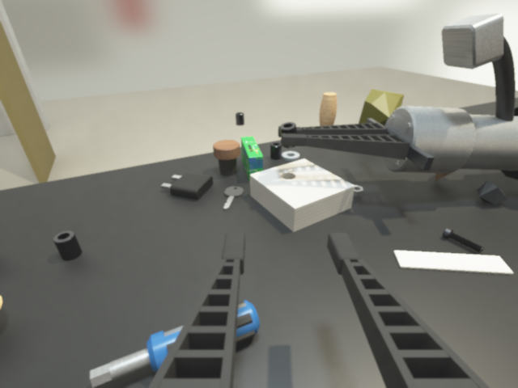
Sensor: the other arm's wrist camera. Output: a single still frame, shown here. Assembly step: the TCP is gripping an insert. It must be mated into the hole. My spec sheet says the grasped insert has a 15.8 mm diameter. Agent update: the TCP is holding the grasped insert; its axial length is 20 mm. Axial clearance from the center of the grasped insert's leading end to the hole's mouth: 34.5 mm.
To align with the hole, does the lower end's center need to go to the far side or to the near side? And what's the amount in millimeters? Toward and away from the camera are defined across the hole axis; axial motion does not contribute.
Can't tell exactly from this view: probably between 7 mm to the near side and 3 mm to the far side. A closer look or another angle would help.

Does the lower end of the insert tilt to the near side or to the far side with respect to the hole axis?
far side

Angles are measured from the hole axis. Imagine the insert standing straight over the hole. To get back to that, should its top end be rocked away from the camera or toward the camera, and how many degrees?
Away from the camera, 8 degrees.

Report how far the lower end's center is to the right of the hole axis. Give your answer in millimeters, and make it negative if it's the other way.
0

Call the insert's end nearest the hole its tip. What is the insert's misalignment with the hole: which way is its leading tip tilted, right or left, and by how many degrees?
Right, 8 degrees
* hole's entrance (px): x=288, y=176
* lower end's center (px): x=289, y=144
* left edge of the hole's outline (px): x=280, y=175
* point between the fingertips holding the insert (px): x=280, y=135
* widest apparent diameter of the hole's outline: 15 px
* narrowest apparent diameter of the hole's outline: 7 px
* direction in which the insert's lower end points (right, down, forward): [0.17, 0.76, 0.63]
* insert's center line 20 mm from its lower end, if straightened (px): x=290, y=124
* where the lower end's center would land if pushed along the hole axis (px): x=288, y=174
